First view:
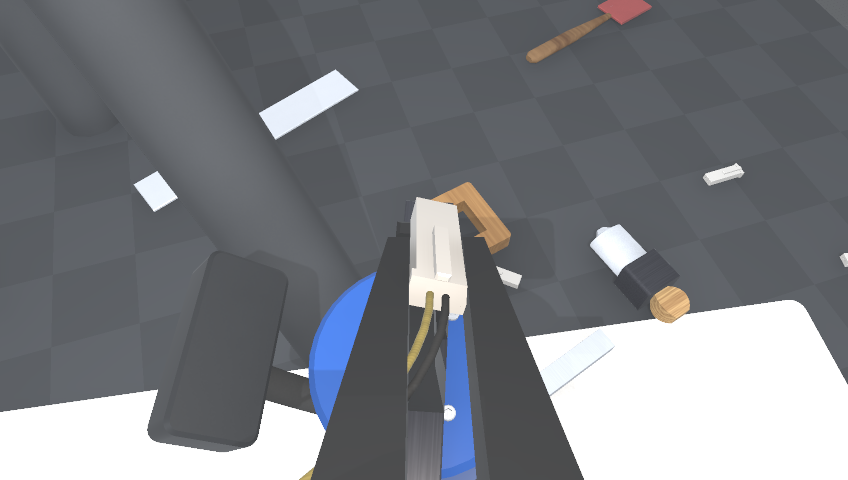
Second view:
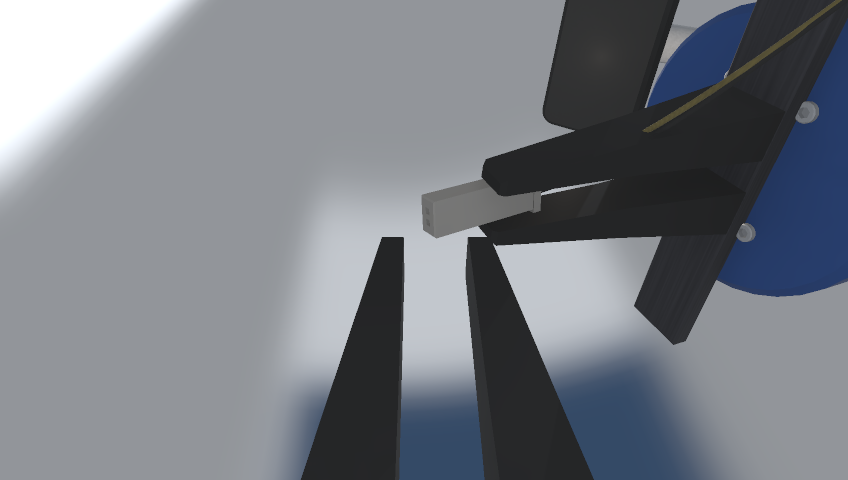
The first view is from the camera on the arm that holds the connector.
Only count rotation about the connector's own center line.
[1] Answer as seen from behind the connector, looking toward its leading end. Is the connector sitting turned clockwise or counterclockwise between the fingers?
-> Clockwise
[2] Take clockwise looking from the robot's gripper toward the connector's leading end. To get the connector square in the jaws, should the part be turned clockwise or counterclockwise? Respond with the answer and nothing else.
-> Counterclockwise
